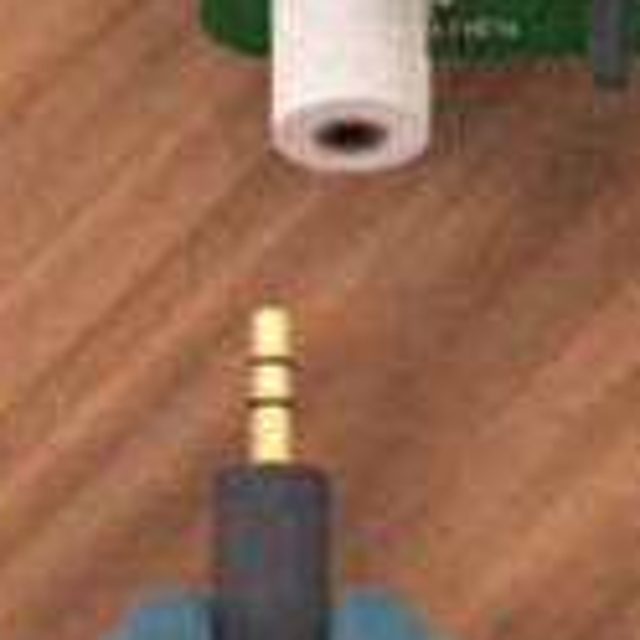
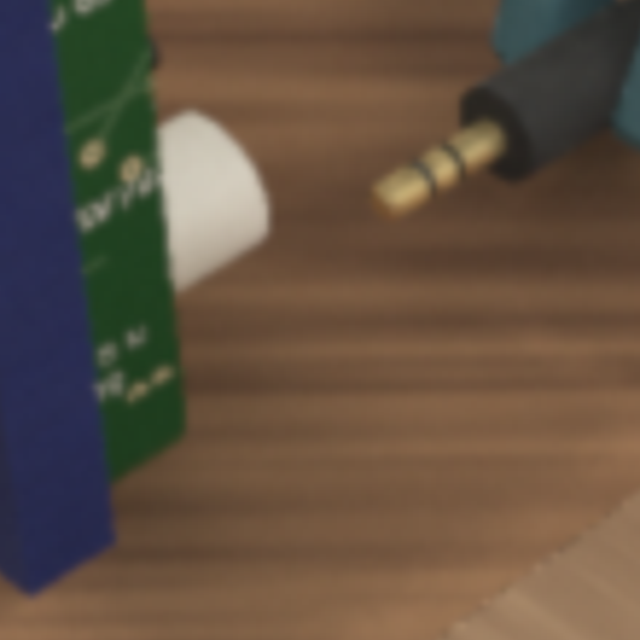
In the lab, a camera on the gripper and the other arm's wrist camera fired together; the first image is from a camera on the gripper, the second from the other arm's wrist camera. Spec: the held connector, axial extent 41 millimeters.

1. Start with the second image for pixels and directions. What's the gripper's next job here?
Move the held connector 8.9 mm toward the top of the picture. Then push it straight in.
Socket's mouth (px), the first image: [350, 136]
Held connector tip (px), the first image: [271, 313]
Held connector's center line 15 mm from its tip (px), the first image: [270, 490]
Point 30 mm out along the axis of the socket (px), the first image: [354, 496]
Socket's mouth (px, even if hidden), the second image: [218, 180]
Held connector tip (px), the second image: [380, 205]
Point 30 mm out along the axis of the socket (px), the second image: [472, 27]
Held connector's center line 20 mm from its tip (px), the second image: [543, 105]
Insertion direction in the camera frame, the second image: [-0.68, 0.51, -0.52]
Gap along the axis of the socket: 12.5 mm
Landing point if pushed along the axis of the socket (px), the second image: [273, 272]
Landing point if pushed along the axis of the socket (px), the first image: [271, 172]
